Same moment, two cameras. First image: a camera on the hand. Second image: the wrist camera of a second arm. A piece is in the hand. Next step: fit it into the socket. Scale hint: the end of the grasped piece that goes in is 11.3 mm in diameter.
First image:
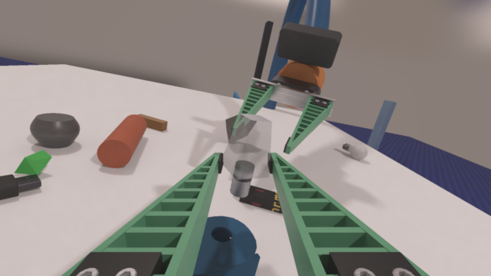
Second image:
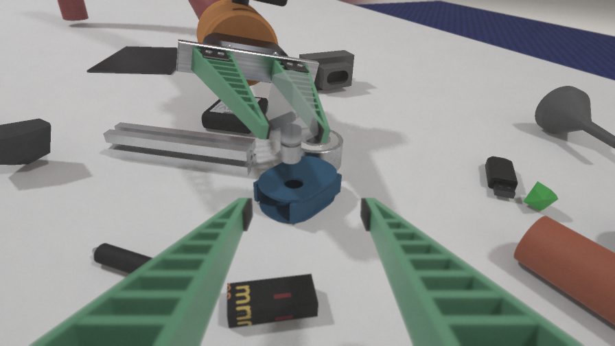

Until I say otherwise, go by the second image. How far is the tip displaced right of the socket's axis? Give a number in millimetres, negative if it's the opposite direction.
-1.9

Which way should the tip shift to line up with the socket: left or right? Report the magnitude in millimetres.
Right, 1.9 mm

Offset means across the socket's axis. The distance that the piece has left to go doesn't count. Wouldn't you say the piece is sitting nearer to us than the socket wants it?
Yes
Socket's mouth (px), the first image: [221, 234]
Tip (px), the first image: [238, 192]
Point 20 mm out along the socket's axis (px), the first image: [228, 205]
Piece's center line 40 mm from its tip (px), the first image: [253, 129]
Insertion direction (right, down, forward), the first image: [-0.21, 0.93, 0.29]
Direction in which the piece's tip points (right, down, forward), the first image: [-0.21, 0.93, 0.29]
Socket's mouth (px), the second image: [293, 182]
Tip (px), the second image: [290, 159]
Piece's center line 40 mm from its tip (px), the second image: [291, 89]
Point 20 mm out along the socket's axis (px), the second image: [294, 154]
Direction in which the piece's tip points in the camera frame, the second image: [-0.03, 0.84, 0.54]
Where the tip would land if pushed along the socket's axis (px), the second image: [290, 193]
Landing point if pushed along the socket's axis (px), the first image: [231, 224]

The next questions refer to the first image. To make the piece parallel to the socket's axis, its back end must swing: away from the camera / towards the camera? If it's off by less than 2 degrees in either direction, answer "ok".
ok
